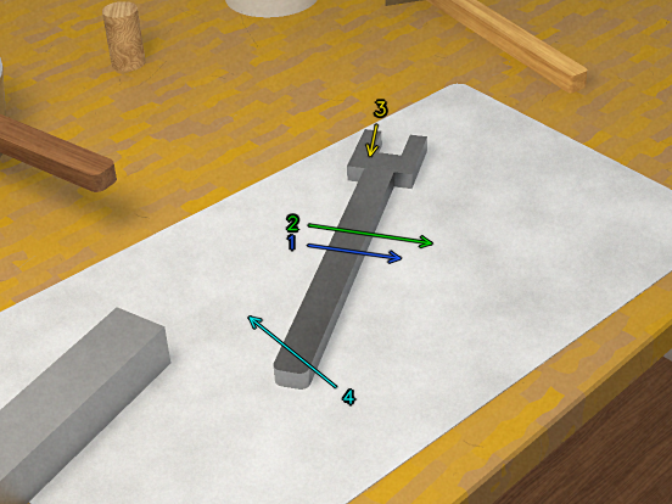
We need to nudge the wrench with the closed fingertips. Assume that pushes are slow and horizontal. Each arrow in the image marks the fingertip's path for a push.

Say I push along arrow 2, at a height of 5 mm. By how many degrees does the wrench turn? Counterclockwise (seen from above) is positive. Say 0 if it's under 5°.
-27
